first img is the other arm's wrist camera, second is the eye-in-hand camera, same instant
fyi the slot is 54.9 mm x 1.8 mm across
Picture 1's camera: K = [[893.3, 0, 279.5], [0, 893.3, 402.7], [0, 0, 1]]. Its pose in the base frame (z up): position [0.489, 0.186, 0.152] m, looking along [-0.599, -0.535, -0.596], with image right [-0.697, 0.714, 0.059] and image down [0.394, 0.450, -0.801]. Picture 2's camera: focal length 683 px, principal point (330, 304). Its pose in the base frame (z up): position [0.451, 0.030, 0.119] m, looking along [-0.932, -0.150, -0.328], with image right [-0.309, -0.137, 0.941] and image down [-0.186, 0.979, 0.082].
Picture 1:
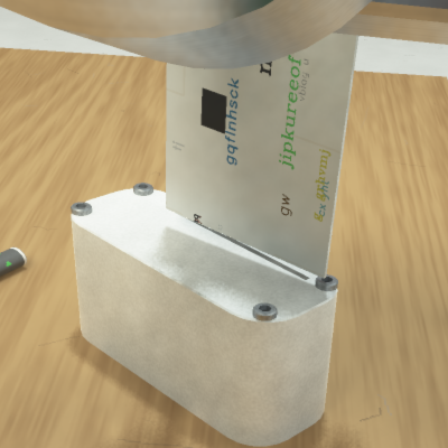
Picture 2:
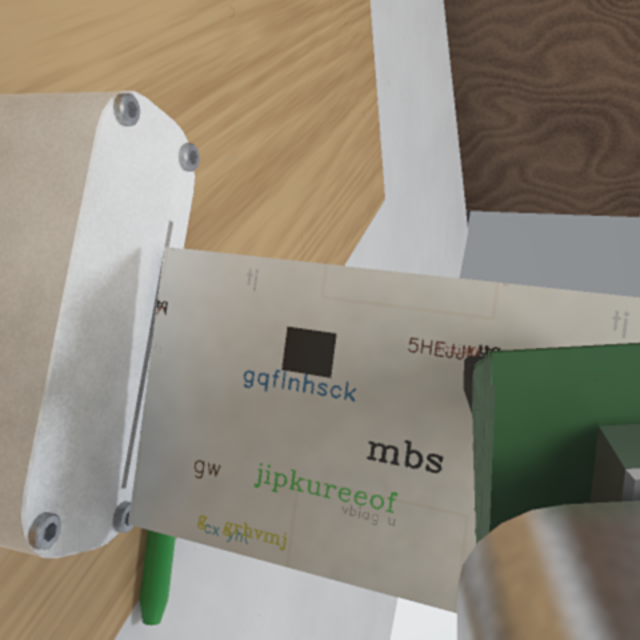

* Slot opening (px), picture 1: (235, 241)
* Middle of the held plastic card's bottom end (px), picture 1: (242, 242)
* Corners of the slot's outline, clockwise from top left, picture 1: (170, 210), (175, 208), (308, 277), (304, 279)
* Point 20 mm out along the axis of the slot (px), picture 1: (237, 173)
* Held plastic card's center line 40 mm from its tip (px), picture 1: (251, 93)
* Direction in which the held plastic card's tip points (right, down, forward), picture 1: [-0.09, 0.78, 0.62]
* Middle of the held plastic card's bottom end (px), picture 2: (147, 384)
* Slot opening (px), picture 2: (148, 350)
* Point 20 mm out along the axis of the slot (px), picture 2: (236, 361)
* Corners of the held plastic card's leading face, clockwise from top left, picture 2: (163, 253), (165, 254), (131, 515), (128, 516)
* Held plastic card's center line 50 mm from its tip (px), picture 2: (396, 432)
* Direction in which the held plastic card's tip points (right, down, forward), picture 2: [-0.93, -0.12, 0.34]
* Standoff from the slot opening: 4.0 mm
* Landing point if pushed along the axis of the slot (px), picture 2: (129, 382)
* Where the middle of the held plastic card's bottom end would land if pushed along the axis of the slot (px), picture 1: (241, 255)
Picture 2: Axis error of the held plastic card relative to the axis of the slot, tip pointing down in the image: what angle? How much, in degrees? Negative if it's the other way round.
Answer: -2
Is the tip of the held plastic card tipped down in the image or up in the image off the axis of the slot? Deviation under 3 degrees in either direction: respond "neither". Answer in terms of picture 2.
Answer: neither
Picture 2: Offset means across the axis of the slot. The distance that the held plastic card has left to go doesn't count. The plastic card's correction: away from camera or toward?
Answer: Away from the camera.
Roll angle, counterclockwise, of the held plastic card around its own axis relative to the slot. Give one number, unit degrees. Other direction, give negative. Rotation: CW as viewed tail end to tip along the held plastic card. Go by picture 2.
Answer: 8
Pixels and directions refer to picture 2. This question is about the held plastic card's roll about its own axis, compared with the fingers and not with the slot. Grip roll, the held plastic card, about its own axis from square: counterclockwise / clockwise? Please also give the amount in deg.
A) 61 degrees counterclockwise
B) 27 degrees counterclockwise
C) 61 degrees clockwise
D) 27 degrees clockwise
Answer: D
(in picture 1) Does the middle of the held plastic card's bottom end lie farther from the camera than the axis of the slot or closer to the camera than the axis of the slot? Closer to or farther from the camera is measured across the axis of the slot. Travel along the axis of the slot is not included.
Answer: Closer
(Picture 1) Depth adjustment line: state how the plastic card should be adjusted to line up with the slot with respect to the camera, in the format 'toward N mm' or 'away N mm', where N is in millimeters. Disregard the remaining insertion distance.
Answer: away 7.8 mm
